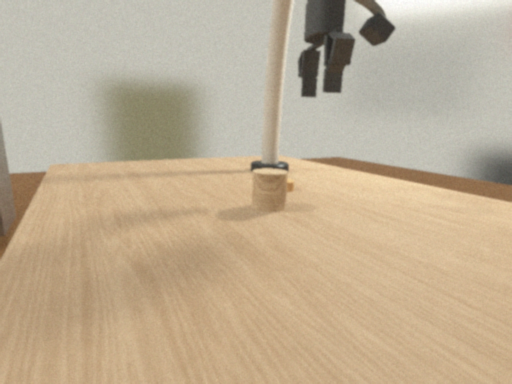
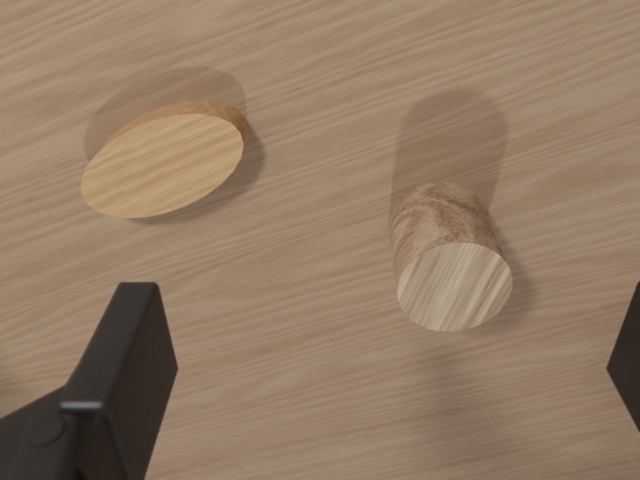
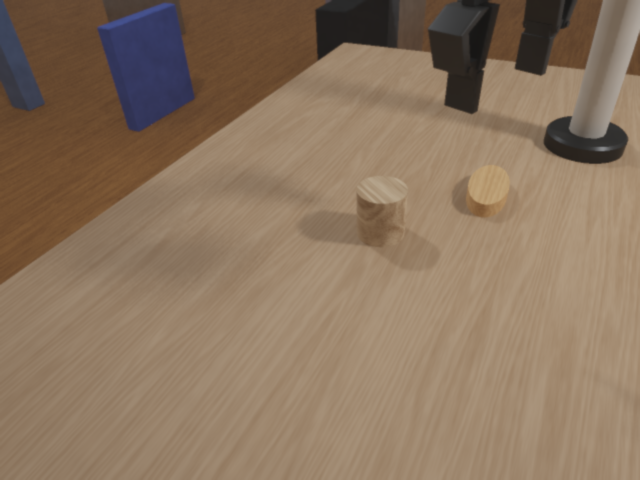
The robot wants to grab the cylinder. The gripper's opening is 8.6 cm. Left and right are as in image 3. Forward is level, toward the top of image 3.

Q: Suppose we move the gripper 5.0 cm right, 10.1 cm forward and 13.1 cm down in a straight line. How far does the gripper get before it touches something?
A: All the way
